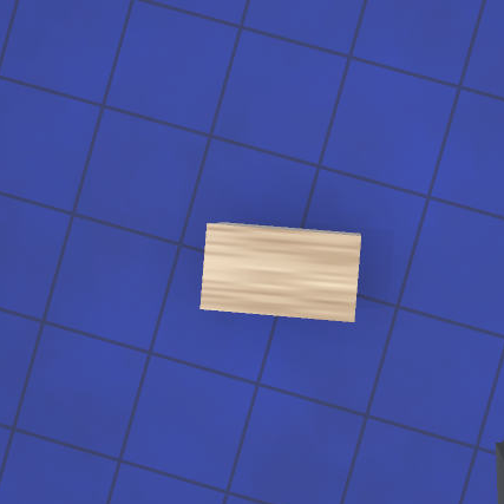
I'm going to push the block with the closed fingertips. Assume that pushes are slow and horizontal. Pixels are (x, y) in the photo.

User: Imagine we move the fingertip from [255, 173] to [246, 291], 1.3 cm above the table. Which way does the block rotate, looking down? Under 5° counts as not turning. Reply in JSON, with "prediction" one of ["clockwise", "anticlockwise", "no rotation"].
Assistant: {"prediction": "anticlockwise"}

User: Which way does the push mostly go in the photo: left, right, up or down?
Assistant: down
